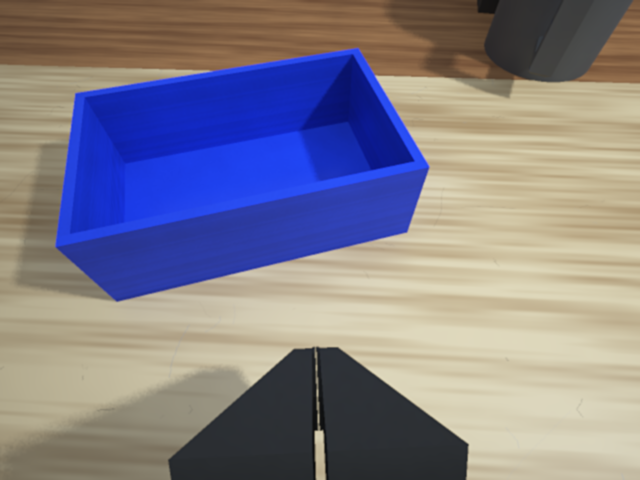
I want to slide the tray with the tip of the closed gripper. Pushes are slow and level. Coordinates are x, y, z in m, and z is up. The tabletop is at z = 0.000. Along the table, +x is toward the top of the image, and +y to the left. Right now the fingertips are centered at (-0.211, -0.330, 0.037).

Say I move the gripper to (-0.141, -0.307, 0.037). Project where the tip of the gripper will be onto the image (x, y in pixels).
(255, 175)

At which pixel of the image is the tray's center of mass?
(248, 173)

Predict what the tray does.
It slides along with almost no turn.
